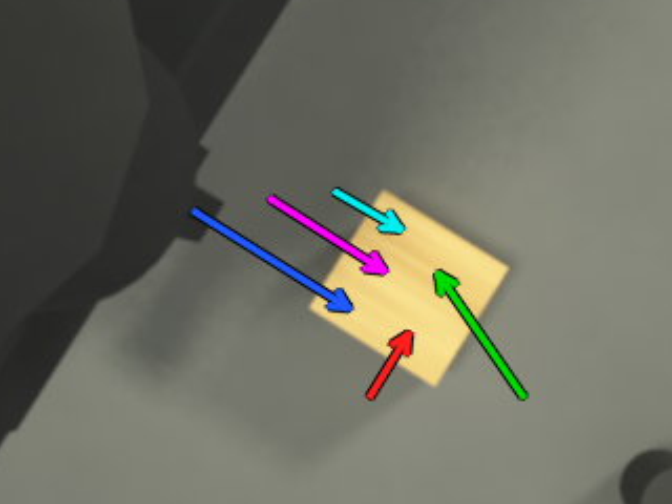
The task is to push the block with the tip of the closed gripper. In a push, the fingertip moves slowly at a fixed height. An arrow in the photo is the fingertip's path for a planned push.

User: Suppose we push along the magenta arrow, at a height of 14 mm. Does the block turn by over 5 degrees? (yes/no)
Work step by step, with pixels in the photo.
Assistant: The push goes from [271, 199] to [383, 270].
In the photo, it goes mostly right.
The center of mass is at [411, 288].
The push's line passes through the center of mass.
Pushing right, through the center of mass, slides it with almost no turn.
Answer: no
